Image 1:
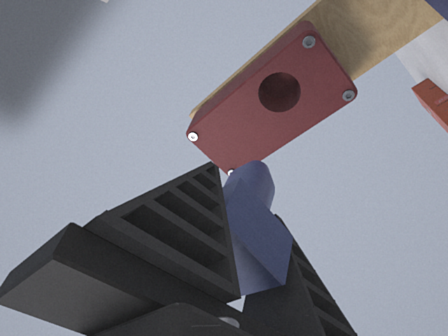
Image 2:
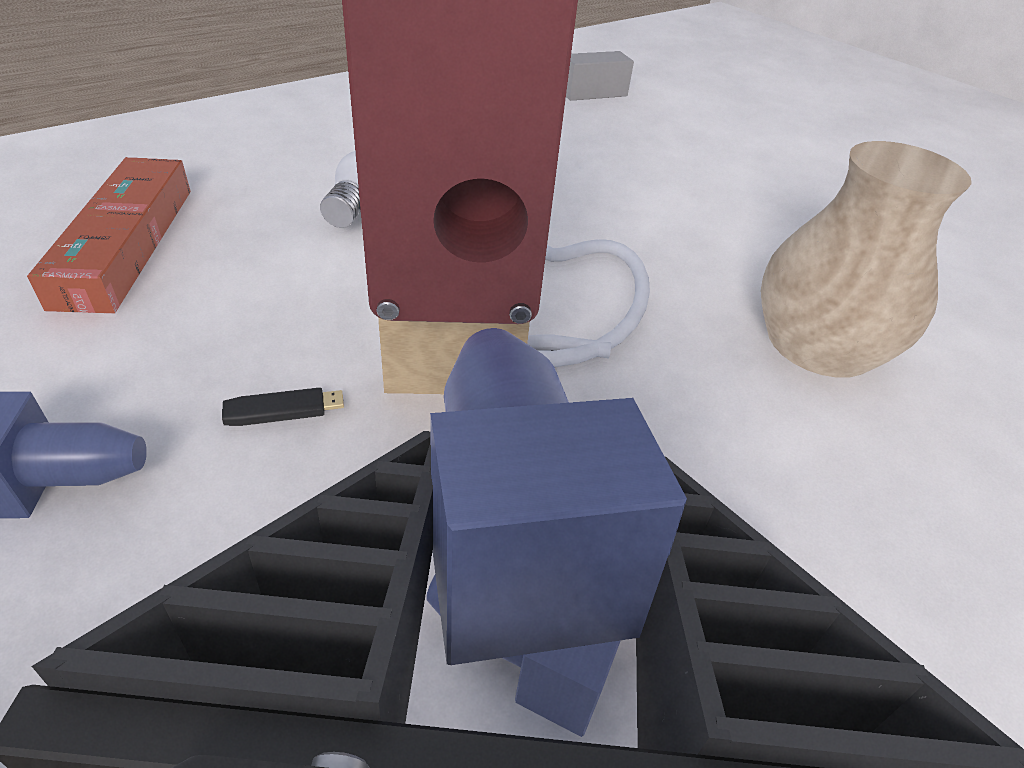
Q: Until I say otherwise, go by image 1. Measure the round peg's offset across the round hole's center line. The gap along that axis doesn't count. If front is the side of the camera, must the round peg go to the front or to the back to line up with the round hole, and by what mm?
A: To the front, 8 mm.
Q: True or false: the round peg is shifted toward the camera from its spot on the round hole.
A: False
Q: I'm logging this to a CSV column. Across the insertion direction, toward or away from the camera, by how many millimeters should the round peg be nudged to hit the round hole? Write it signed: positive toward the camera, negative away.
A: 8
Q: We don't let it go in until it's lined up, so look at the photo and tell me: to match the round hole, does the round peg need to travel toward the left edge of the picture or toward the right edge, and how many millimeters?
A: Toward the right edge, 9 mm
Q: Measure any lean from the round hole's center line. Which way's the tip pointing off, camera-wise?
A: Away from the camera.
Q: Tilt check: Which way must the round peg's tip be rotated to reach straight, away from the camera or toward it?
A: The tip must be rotated 2° toward the camera.
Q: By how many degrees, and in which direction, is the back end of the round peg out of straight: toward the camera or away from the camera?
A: 2°, toward the camera
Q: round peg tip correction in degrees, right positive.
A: -10
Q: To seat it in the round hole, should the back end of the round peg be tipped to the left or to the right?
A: right
